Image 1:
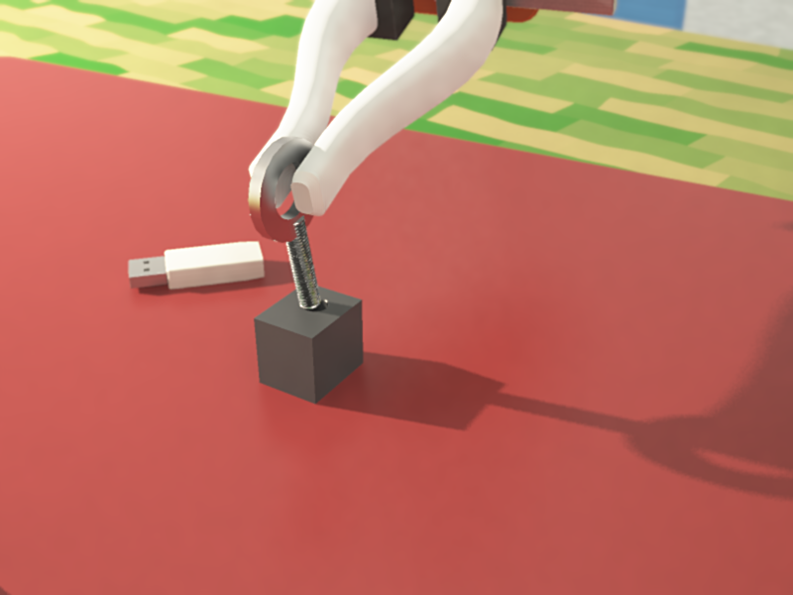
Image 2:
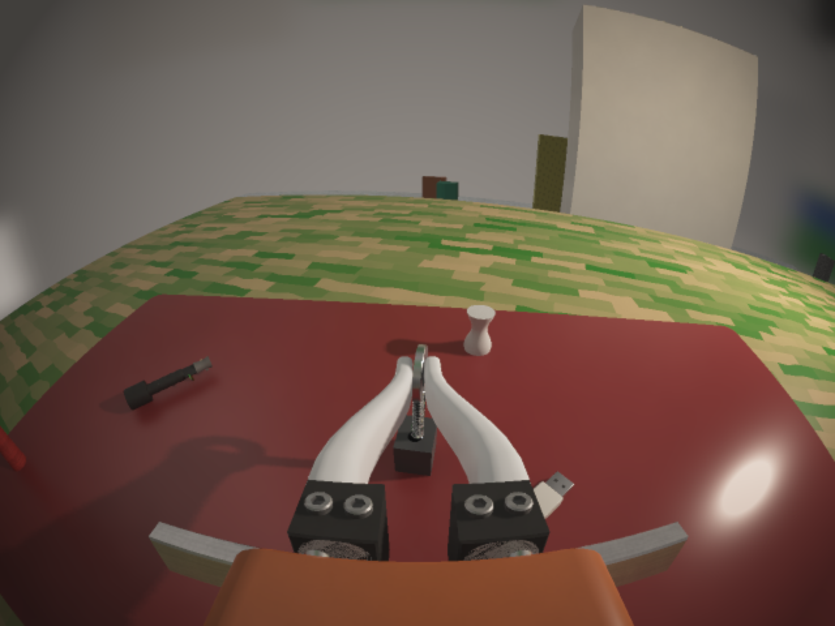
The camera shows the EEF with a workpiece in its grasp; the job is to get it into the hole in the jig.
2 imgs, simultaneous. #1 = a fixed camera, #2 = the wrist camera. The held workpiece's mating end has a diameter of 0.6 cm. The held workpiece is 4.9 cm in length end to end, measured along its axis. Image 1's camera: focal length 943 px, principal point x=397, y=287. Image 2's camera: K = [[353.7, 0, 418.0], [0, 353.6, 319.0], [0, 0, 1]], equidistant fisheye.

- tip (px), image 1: x=310, y=302
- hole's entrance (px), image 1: x=315, y=304
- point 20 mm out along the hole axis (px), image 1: x=312, y=238
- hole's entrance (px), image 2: x=414, y=436
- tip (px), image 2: x=417, y=435
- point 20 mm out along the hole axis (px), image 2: x=414, y=409
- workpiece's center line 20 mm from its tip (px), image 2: x=418, y=402
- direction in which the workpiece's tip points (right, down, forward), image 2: [-0.04, 0.93, 0.36]
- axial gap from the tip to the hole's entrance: 0.7 mm
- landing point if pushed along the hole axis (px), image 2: x=417, y=436
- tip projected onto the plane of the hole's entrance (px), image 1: x=310, y=304

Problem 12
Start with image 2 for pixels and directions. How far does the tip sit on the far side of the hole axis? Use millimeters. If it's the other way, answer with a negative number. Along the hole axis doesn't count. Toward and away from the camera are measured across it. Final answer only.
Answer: 0.4

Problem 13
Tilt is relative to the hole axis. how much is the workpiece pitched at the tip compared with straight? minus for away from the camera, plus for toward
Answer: +10°

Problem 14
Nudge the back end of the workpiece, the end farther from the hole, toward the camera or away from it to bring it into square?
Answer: Toward the camera

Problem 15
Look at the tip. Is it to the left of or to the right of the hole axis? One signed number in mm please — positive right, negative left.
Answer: 1.4

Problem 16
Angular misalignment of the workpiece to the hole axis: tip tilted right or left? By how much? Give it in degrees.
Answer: 2 deg left

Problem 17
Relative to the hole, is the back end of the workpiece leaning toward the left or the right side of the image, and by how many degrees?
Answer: Toward the right side, 2 degrees
